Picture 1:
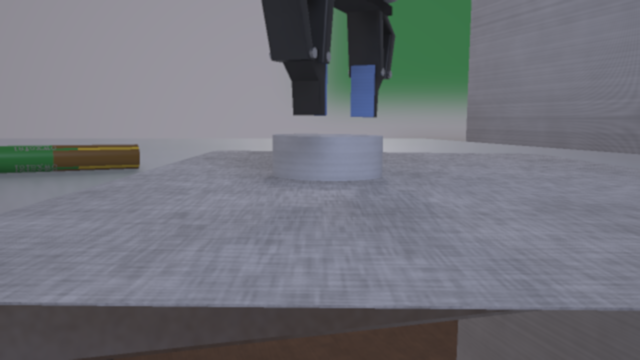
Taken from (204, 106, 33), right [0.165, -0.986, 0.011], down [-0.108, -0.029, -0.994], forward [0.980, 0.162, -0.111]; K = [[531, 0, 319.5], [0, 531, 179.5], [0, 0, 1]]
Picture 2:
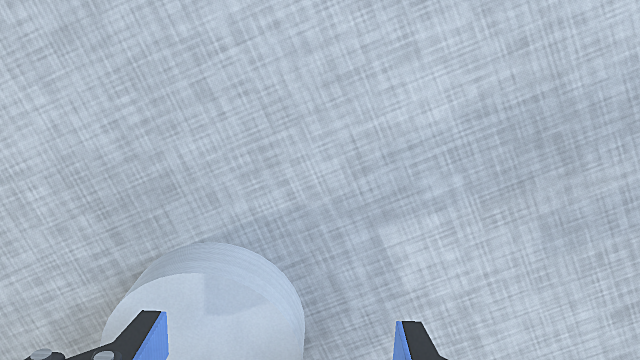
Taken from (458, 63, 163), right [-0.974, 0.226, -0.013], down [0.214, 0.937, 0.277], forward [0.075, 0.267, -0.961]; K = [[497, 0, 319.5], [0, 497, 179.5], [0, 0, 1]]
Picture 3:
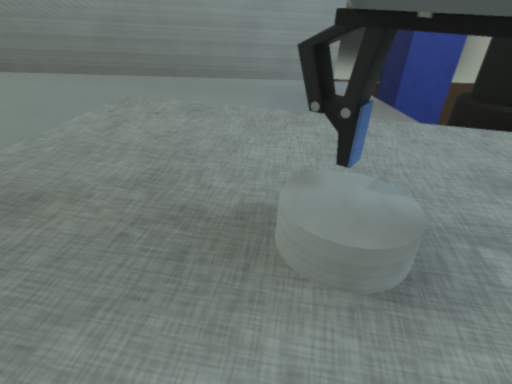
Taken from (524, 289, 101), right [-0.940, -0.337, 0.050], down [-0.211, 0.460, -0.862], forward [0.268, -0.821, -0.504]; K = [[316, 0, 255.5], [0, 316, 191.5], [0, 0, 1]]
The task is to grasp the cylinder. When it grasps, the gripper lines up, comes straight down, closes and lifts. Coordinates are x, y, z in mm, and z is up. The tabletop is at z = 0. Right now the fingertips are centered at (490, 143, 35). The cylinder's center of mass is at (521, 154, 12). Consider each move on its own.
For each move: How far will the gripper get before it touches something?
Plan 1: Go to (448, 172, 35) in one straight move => All the way
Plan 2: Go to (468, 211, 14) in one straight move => About 40 mm
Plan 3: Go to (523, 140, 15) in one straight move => About 22 mm
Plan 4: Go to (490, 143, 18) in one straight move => About 11 mm
